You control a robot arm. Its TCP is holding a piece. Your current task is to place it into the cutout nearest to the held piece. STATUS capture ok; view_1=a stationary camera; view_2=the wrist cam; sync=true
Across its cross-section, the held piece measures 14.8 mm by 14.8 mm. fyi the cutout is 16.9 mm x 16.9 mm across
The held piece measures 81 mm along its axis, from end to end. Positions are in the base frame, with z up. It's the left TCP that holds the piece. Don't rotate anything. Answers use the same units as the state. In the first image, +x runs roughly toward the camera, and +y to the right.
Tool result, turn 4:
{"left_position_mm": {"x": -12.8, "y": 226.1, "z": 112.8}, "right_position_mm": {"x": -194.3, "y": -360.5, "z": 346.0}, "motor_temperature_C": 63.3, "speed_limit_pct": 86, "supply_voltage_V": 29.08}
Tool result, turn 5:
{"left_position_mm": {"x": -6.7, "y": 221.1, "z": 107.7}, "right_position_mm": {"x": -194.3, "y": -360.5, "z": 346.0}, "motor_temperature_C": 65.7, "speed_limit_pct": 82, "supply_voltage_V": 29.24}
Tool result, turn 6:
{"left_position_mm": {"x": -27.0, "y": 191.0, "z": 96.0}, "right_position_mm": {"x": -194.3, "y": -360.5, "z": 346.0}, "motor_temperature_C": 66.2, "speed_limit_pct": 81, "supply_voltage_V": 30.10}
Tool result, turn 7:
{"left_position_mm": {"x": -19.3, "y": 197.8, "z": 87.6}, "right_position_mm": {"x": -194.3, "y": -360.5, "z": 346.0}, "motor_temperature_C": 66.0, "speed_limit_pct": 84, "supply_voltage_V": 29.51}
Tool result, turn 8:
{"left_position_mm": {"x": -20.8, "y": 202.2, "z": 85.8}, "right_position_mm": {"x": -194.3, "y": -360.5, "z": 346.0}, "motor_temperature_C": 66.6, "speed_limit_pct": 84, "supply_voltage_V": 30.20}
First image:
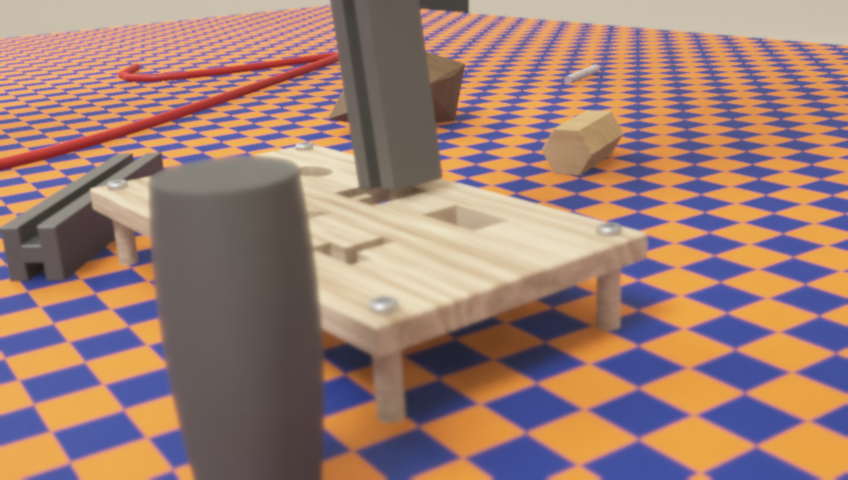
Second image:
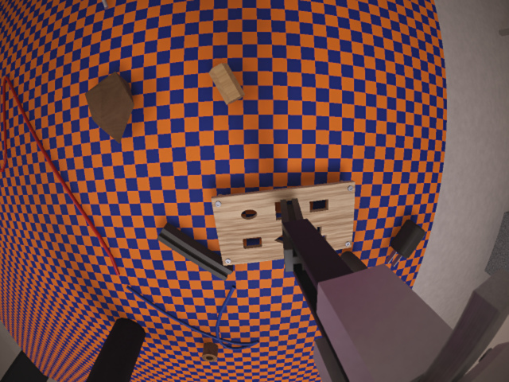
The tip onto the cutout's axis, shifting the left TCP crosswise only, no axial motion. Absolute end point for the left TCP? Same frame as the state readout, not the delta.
{"x": -21.3, "y": 197.2, "z": 85.8}
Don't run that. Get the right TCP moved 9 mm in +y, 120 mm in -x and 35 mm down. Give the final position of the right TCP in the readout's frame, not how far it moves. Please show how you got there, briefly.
Now at {"x": -194.3, "y": -360.5, "z": 346.0}
Move by {"x": -120.0, "y": 9.0, "z": -35.0}
x: -194.3 - 120.0 = -314.3
y: -360.5 + 9.0 = -351.5
z: 346.0 - 35.0 = 311.0
=> {"x": -314.3, "y": -351.5, "z": 311.0}
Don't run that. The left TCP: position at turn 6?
{"x": -27.0, "y": 191.0, "z": 96.0}
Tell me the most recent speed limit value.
84%
